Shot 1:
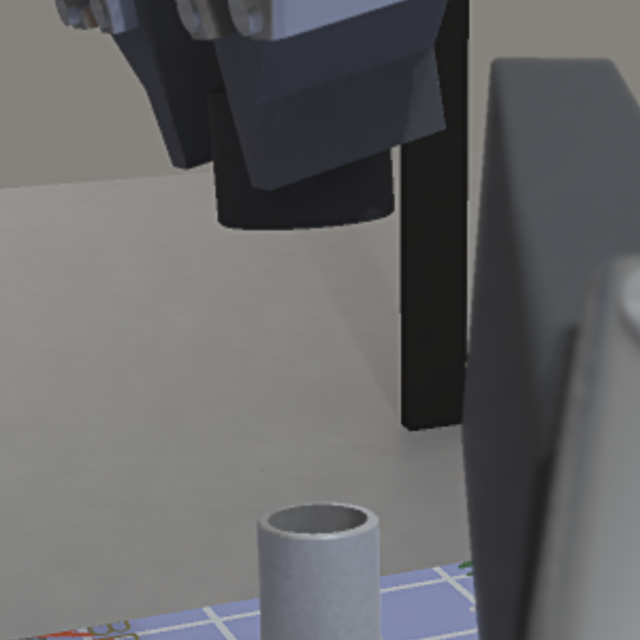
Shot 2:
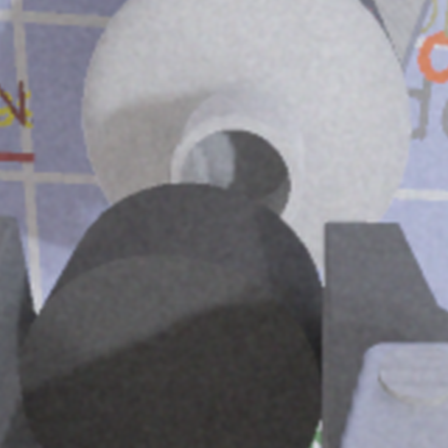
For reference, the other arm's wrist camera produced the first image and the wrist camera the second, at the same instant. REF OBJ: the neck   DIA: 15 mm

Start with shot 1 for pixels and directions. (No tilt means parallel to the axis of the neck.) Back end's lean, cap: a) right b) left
b
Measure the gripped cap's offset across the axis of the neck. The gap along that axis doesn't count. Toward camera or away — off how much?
0.8 mm away from the camera.
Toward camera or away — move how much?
0.8 mm toward the camera.
